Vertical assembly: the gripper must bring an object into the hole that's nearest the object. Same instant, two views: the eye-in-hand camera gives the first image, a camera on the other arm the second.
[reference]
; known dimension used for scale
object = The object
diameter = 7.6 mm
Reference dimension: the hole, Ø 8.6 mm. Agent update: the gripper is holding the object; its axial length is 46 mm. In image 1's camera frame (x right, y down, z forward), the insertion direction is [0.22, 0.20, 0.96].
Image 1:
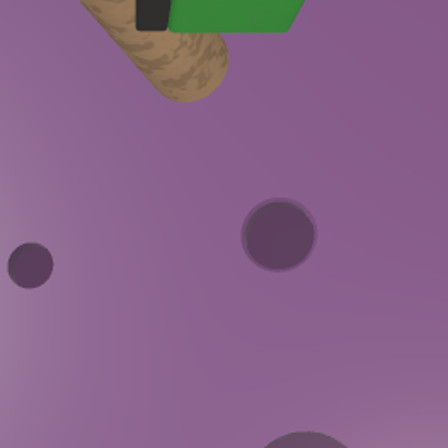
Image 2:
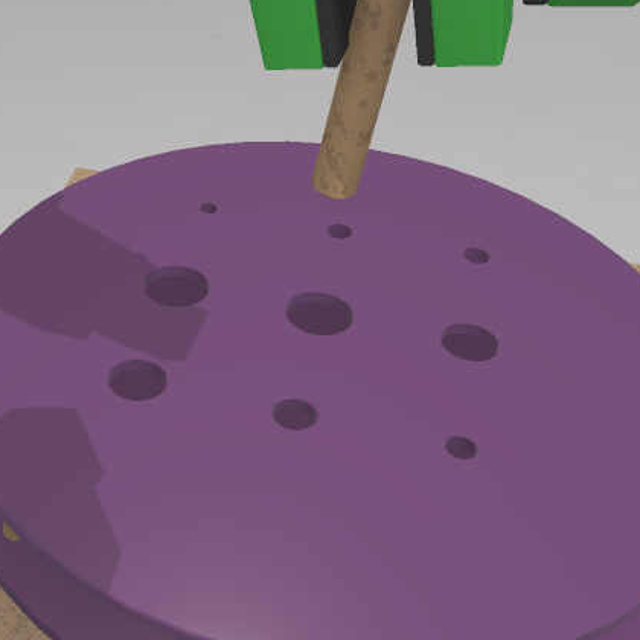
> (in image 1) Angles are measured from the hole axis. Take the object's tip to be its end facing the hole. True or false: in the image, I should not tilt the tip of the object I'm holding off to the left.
False
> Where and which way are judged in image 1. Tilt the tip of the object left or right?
Left
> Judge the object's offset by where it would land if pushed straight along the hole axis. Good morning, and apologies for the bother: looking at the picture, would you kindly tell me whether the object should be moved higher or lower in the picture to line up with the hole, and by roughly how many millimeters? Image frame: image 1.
Lower, by 3.6 mm
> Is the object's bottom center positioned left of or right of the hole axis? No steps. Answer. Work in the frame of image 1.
left
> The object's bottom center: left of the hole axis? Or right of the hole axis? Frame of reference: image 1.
left
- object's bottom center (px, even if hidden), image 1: (190, 65)
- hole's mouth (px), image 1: (278, 234)
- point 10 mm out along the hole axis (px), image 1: (270, 216)
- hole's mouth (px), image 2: (294, 412)
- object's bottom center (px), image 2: (333, 187)
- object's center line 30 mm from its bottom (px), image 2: (375, 32)
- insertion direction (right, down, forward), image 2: [-0.02, 0.84, 0.55]
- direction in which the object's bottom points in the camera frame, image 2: [-0.12, 0.79, 0.60]
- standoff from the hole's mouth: 55.3 mm
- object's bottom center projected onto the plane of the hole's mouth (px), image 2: (301, 428)
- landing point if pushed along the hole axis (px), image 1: (260, 206)
